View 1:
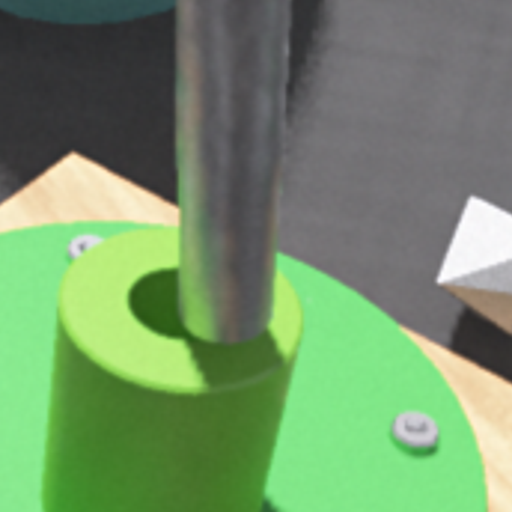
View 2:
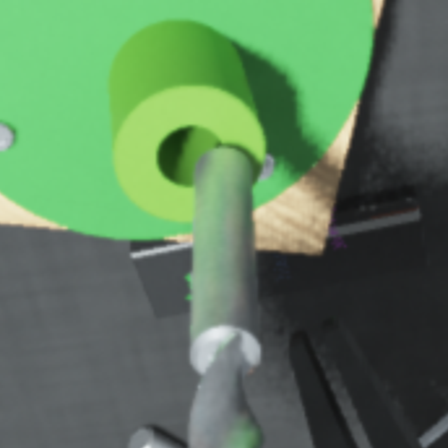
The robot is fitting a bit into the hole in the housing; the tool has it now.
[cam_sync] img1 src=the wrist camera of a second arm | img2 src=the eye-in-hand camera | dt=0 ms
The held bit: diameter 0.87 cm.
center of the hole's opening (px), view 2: (190, 156)
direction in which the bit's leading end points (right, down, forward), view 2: [-0.03, -0.43, 0.90]
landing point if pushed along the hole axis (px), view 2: (222, 163)

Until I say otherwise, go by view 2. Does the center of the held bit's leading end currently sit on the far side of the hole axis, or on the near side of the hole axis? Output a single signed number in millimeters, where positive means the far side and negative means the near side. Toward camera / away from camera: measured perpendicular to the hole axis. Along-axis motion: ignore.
2

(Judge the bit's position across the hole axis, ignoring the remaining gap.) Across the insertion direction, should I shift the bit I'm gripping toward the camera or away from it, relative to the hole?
I should shift it toward the camera.
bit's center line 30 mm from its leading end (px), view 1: (232, 32)
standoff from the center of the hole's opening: 2 mm
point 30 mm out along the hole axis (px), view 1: (229, 18)
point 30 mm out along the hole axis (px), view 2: (210, 262)
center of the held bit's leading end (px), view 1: (226, 316)

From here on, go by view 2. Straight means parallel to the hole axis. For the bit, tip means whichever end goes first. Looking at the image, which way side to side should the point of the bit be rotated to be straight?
Left

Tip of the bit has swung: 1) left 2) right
2
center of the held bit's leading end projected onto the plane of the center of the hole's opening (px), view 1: (223, 331)
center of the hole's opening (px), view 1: (182, 303)

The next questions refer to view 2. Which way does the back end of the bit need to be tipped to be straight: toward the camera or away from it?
The back end needs to be tipped toward the camera.
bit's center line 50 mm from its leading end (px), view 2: (226, 403)
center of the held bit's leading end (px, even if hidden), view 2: (223, 168)

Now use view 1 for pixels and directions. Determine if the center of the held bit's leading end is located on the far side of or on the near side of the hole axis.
near side

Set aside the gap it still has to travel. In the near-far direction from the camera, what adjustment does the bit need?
Move it farther from the camera.
